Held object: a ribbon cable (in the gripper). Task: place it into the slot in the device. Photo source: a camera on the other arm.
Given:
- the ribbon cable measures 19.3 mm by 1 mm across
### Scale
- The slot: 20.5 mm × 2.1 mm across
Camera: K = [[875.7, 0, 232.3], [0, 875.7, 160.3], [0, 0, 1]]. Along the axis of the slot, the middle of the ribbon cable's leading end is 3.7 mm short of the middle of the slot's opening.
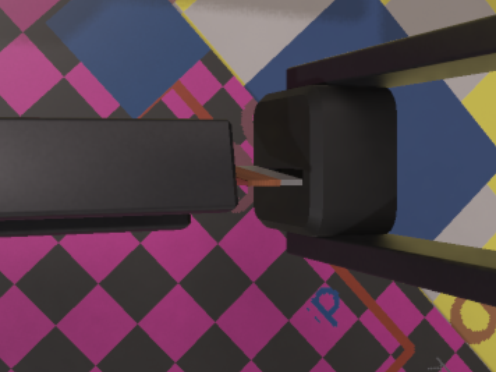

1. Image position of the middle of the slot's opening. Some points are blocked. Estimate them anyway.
(281, 174)
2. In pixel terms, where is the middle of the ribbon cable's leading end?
(277, 174)
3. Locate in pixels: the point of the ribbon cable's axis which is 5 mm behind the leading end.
(252, 175)
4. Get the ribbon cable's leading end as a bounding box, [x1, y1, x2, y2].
[255, 165, 302, 185]
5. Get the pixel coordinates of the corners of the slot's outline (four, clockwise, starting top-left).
(262, 168), (302, 169), (302, 181), (262, 178)
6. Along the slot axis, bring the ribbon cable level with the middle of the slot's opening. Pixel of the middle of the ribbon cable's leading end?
(296, 174)
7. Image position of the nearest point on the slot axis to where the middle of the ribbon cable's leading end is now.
(262, 174)
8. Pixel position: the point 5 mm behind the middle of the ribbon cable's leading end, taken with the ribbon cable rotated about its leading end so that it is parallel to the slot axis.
(251, 175)
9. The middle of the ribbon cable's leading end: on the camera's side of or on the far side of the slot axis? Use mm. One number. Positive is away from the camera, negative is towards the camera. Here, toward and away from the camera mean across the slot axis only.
-7.8
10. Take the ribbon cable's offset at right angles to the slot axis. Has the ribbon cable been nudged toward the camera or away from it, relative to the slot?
Toward it
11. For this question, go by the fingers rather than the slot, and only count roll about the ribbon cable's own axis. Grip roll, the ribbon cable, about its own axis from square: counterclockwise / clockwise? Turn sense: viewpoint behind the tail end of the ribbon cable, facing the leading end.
Clockwise
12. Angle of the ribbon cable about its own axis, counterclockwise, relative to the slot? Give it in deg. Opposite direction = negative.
-6
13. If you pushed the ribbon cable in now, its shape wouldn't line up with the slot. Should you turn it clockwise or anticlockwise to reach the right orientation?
Turn it anticlockwise.
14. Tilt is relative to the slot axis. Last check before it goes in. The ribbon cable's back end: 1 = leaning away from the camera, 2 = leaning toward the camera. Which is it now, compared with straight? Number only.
2
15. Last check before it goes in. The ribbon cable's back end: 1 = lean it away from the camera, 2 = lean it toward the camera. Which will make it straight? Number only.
1
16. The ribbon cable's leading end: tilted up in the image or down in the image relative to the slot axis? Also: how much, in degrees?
Up, 1 degree
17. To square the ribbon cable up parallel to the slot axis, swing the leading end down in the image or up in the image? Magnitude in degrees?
Down, 1 degree
